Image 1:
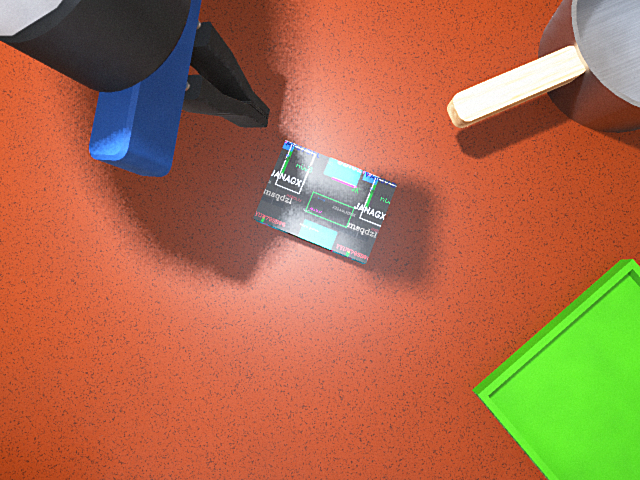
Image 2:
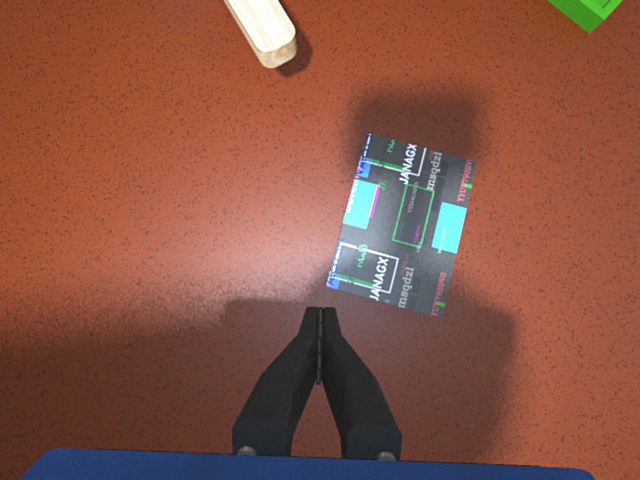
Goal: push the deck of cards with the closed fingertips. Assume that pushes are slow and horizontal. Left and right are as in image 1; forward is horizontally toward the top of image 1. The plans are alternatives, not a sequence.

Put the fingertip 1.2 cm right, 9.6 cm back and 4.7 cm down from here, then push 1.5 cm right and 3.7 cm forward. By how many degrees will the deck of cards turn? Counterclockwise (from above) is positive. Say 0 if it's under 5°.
-17

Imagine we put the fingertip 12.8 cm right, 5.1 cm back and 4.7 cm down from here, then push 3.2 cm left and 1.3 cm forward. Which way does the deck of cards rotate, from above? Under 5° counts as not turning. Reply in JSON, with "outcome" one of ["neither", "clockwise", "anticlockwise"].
{"outcome": "anticlockwise"}

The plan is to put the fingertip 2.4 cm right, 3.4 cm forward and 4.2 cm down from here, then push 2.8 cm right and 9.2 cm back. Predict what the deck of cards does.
It slides, and turns counterclockwise by about 15° (seen from above).

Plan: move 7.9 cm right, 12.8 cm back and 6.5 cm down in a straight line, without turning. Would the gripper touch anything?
Yes.

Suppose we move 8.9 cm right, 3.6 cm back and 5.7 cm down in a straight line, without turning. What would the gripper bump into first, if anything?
The deck of cards

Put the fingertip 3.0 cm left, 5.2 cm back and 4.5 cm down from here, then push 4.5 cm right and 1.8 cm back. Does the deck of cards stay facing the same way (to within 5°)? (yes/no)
no

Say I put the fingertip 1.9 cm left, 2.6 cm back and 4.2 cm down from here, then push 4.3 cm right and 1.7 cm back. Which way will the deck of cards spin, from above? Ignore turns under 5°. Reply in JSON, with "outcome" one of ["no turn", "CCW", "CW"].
{"outcome": "no turn"}

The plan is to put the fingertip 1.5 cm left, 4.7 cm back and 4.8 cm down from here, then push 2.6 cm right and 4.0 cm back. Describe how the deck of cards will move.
It slides, and turns counterclockwise by about 30° (seen from above).

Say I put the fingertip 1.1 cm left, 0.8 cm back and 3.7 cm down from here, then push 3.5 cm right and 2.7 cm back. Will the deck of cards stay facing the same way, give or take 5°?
Yes

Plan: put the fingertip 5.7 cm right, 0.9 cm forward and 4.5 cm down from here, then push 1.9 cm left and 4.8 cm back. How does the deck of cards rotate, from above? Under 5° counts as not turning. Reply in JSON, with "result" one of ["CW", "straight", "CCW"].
{"result": "CCW"}
